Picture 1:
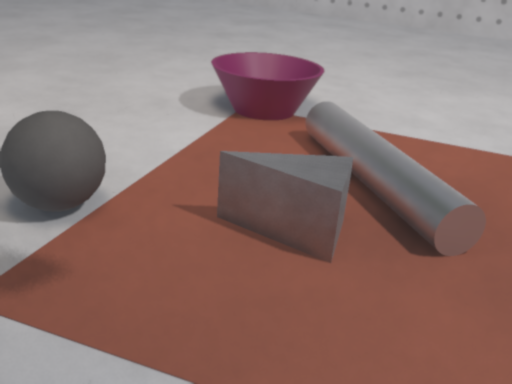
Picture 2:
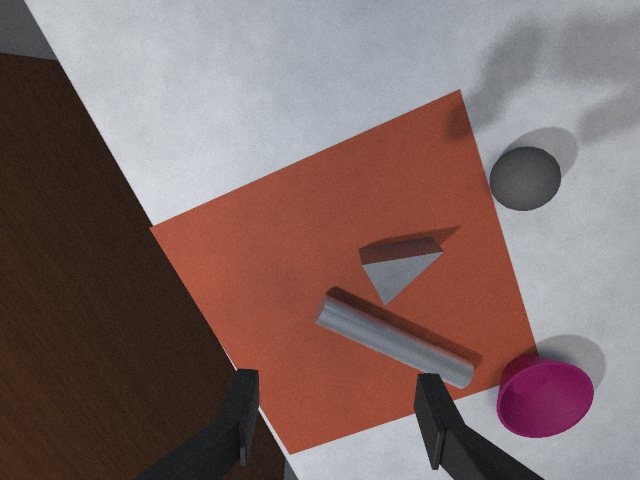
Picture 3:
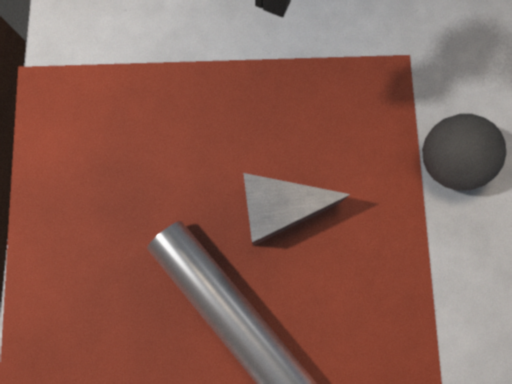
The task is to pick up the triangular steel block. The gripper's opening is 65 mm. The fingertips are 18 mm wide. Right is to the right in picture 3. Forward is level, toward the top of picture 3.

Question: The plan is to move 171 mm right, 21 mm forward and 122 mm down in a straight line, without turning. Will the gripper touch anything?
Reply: No.
